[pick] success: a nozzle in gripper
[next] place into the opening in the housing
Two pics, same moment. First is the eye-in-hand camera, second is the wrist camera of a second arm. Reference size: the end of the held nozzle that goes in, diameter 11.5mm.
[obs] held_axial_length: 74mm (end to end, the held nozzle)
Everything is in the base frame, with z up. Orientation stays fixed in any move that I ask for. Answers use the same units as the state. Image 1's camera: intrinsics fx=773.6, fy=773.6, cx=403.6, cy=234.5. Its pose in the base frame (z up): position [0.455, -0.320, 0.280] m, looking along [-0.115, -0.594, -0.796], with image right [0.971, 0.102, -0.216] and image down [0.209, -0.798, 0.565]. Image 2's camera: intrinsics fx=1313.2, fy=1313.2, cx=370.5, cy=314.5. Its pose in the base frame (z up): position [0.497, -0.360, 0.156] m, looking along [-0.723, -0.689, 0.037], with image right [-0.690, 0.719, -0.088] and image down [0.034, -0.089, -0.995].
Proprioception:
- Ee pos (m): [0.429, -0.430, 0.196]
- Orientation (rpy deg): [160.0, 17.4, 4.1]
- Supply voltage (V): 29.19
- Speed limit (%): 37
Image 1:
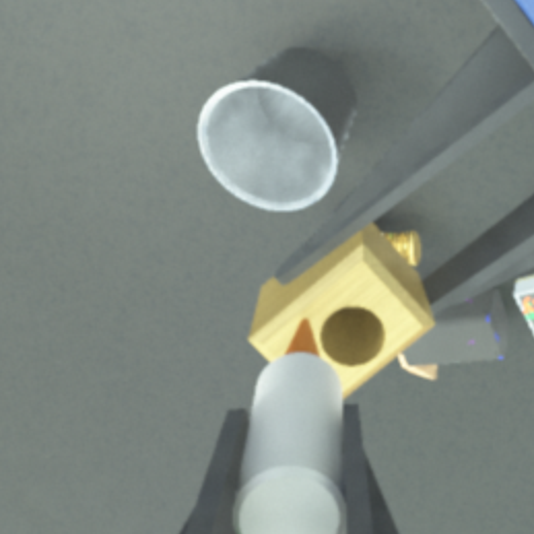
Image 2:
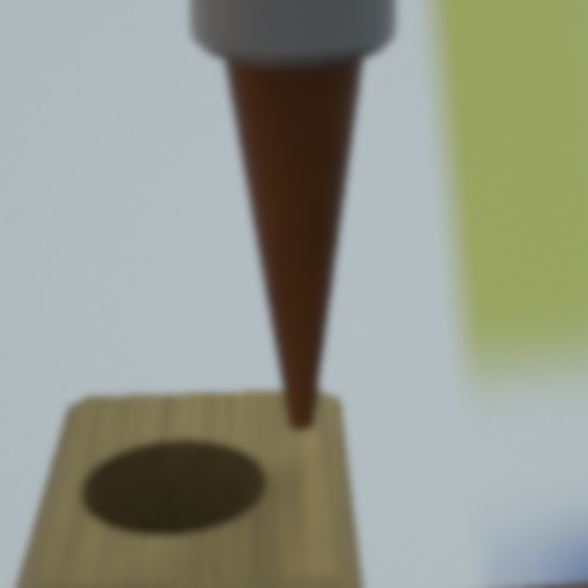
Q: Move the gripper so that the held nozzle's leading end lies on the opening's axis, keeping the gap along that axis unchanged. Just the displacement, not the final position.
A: [0.012, -0.004, -0.002]
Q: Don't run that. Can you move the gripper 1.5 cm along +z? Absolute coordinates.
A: [0.429, -0.430, 0.211]
